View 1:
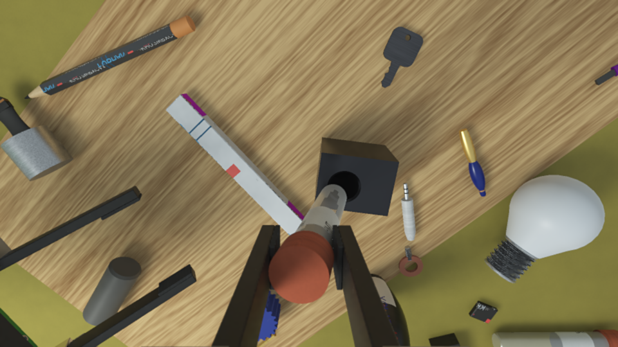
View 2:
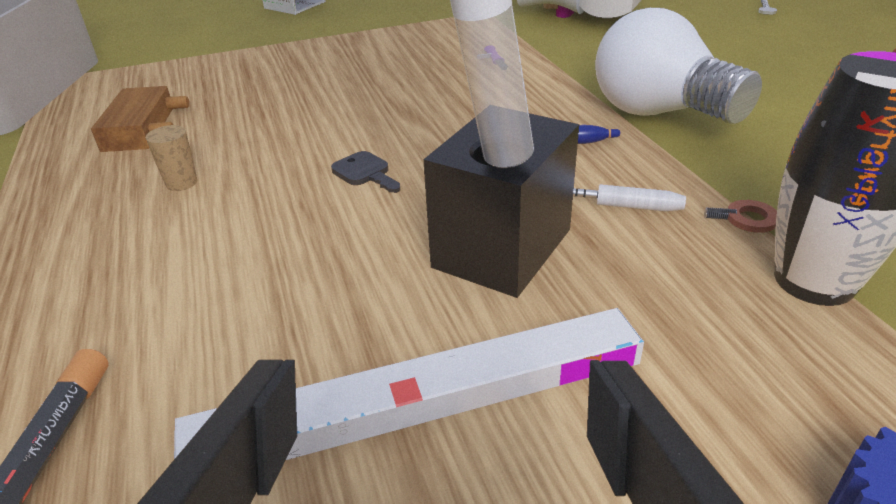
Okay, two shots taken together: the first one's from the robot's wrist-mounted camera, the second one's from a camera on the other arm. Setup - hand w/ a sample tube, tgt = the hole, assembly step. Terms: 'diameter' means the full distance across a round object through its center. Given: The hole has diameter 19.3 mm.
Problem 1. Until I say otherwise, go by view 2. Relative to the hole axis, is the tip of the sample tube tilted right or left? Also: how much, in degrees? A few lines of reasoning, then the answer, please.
Tip at (509, 154)
50 mm back along its center line: (483, 12)
If it were straight, that would be at (512, 4)
The difference has a component of 28.7 px left
At about 3.43 px/mm, that's 28.7 / 3.43 = 8.4 mm
Its rear end leans asin(8.4 / 50) = 10° that way, so its tip points right
Final answer: right, 10°

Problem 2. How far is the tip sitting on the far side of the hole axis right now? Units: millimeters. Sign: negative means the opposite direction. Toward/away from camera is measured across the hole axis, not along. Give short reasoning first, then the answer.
View 2: tip at (509, 154), hole at (500, 151)
View 1: tip at (333, 197), hole at (344, 187)
Let g be the gap along the axis, d the offset away from view 2's camera, and s the offset to the right in view 2
s ≈ 3.0 mm
In view 2 it looks -1.1 mm out along the axis: 0.88 g + 0.48 d = -1.1
In view 1 it looks -7.9 mm across the axis (right is positive): 0.99 d + 0.15 s = -7.9
Solving: g = 3.4 mm, d = -8.4 mm
Final answer: -8.4

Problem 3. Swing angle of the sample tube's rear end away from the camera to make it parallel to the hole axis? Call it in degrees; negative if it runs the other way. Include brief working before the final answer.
If it were straight, the sample tube would be seen about 61° from end-on
It's seen about 56° from end-on
Its rear end leans 61 - 56 = 5° toward the camera, so its tip points away from the camera
Final answer: 5
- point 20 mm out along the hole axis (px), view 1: (346, 198)
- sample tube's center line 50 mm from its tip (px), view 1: (322, 222)
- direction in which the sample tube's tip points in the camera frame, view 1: [0.18, -0.18, 0.97]
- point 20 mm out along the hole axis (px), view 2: (500, 98)
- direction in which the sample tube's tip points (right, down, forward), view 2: [0.21, 0.73, 0.65]
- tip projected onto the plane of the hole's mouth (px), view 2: (508, 163)
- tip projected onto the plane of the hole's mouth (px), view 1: (333, 195)

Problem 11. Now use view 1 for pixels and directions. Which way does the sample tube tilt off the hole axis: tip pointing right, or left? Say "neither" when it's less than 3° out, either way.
right

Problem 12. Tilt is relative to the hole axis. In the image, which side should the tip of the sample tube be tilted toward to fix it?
Left
